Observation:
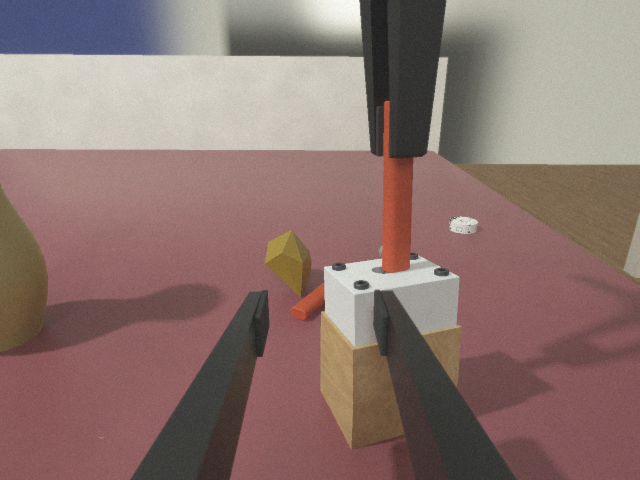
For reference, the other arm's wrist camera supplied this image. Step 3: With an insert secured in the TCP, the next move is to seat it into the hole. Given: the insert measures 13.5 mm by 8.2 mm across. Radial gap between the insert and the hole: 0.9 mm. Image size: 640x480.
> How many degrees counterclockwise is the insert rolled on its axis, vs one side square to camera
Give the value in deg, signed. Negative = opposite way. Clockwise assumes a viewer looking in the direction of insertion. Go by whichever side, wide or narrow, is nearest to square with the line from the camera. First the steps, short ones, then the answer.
Across its tip, its midline runs from (384,271) to (407,267)
Square to the camera, that would run from (382,268) to (409,269)
So it's rolled about 33° counterclockwise
Answer: +33

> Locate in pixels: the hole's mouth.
(387,269)

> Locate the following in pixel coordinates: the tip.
(395,269)

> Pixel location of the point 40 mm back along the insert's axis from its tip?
(397,182)

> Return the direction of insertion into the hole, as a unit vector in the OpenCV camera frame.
[0.03, 0.96, 0.27]

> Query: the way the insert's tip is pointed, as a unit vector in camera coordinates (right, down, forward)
[0.03, 0.96, 0.27]

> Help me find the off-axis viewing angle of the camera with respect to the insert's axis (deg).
70°

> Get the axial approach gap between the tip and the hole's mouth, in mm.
0.2 mm

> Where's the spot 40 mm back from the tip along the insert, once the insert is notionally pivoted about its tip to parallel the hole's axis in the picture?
(397,182)

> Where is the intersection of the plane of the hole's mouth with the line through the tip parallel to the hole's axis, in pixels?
(395,269)
